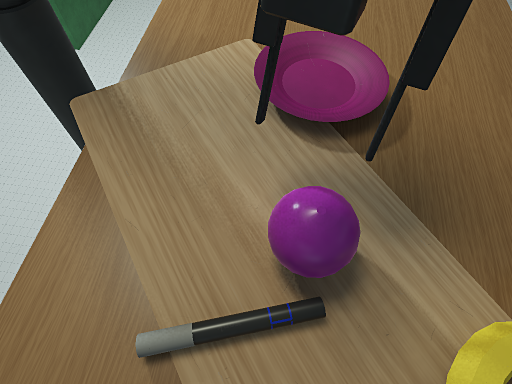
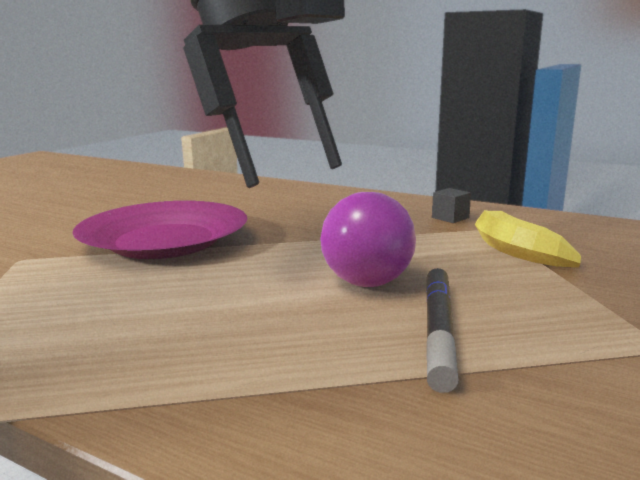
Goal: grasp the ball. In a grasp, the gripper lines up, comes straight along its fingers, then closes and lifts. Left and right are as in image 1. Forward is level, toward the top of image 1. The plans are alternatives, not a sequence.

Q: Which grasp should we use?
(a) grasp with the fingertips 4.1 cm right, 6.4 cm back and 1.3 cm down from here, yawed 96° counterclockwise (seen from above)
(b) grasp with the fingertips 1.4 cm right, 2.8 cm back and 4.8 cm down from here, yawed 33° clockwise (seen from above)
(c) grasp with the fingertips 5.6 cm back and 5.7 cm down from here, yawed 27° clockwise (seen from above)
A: (c)

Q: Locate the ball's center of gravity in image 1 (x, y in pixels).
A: (312, 231)

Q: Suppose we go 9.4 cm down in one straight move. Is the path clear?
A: No

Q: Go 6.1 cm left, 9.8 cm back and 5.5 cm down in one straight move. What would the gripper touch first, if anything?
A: The ball

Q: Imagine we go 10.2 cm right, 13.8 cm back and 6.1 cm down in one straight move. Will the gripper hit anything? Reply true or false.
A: true
